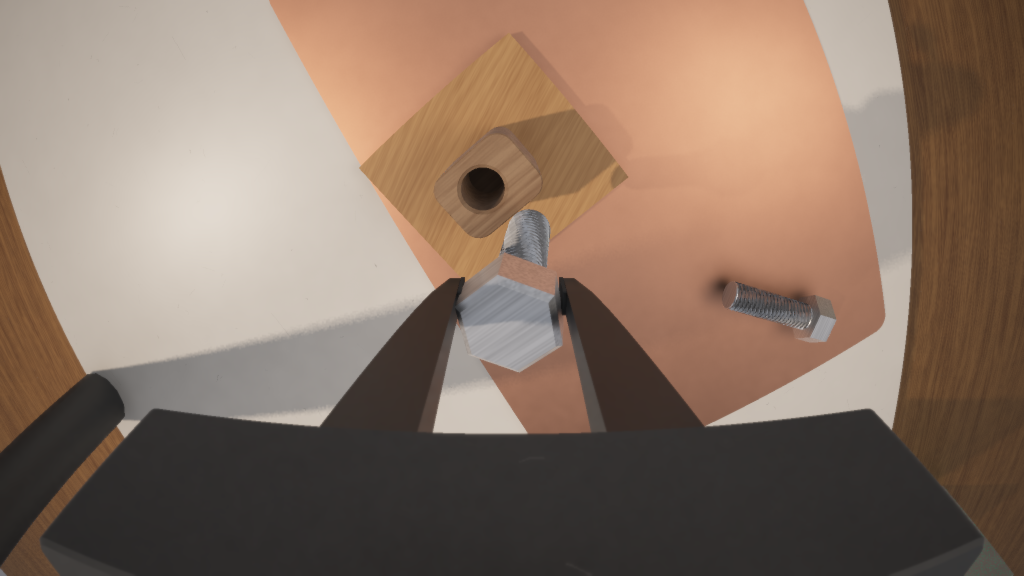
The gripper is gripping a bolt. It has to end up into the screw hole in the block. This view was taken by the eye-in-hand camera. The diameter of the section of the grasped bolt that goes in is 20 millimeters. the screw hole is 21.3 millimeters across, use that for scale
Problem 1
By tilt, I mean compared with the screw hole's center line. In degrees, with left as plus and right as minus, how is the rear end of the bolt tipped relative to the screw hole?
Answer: +6°
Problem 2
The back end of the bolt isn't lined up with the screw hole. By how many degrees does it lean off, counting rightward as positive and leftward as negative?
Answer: -6°
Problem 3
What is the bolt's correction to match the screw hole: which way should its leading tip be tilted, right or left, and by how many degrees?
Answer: Left, 6 degrees
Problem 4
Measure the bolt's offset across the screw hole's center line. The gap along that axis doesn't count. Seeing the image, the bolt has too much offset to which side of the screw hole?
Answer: The right
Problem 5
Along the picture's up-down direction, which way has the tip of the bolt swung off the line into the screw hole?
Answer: Upward
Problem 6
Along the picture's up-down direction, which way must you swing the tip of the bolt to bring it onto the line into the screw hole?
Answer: Downward
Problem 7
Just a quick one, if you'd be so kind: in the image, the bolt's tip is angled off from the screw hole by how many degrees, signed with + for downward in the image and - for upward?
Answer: -6°
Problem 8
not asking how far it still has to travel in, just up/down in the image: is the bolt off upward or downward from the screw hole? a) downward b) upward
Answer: a
